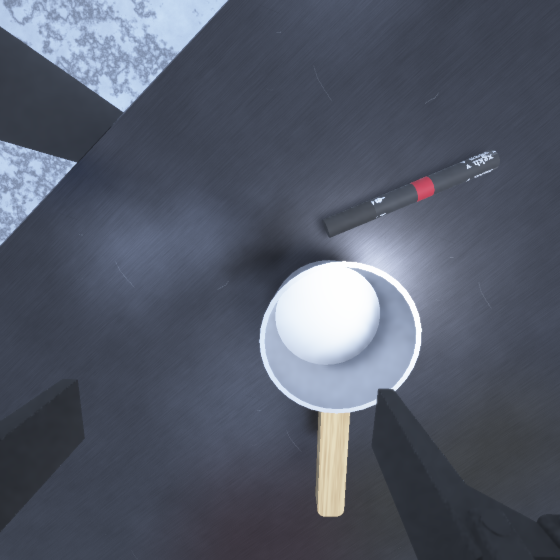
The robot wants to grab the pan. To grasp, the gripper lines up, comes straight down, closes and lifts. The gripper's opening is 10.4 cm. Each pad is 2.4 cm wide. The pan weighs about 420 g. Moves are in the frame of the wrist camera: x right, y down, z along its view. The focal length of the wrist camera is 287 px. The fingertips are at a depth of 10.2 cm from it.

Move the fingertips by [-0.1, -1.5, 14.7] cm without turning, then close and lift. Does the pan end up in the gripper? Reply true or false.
true

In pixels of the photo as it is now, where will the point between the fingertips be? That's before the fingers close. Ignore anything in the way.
[257, 318]

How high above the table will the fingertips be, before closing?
1.2 cm

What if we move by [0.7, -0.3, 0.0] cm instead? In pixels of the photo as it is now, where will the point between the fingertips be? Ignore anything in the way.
[247, 406]

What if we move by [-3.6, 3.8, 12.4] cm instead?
[211, 389]

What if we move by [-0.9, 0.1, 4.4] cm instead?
[225, 376]

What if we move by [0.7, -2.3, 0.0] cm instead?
[248, 349]

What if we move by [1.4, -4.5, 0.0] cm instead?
[268, 288]

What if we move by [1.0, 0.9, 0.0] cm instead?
[256, 440]

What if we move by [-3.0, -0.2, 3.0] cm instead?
[175, 379]

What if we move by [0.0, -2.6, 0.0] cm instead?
[228, 340]
